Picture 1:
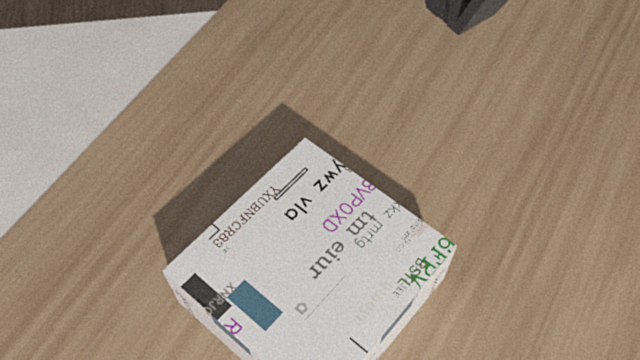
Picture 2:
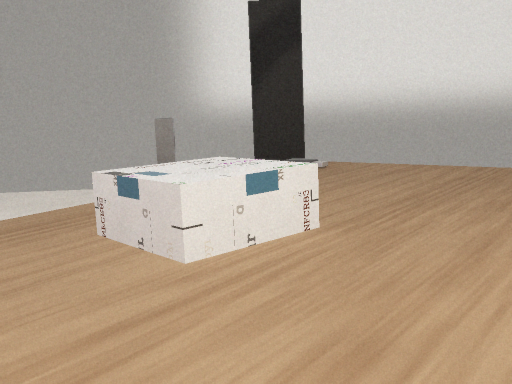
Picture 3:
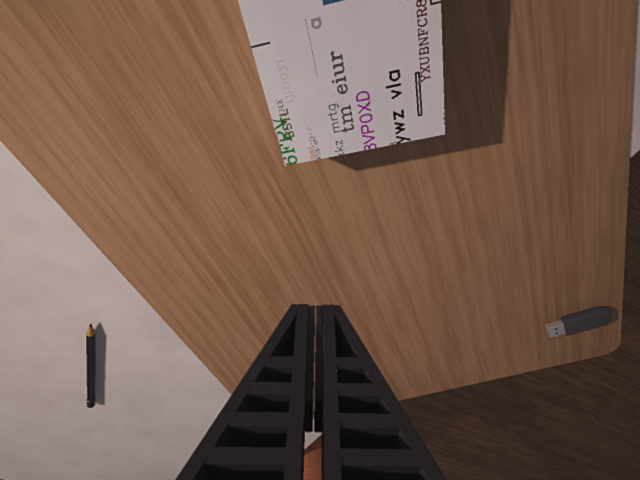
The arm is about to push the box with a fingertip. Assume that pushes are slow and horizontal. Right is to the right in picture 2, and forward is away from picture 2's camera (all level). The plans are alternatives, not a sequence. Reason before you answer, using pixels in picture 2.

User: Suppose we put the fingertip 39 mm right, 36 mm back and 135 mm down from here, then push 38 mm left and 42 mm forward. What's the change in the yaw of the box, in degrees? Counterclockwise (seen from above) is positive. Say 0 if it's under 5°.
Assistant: Center of mass: (205, 199)
Path: (372, 210) to (284, 198)
Looking along the push, its line passes 39 mm right of the center of mass.
Pushing on the right turns it counterclockwise.
Answer: 25

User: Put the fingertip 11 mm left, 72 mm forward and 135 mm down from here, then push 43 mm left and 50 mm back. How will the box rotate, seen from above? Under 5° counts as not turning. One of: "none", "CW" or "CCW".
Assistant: Center of mass: (205, 199)
Path: (259, 182) to (184, 197)
Looking along the push, its line passes 30 mm right of the center of mass.
Pushing on the right turns it counterclockwise.
Answer: CCW

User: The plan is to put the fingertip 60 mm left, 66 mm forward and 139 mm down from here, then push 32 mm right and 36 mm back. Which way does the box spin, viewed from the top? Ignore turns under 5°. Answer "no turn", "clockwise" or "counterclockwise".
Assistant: Center of mass: (205, 199)
Path: (184, 192) to (231, 199)
Looking along the push, its line passes 33 mm left of the center of mass.
Pushing on the left turns it clockwise.
Answer: clockwise
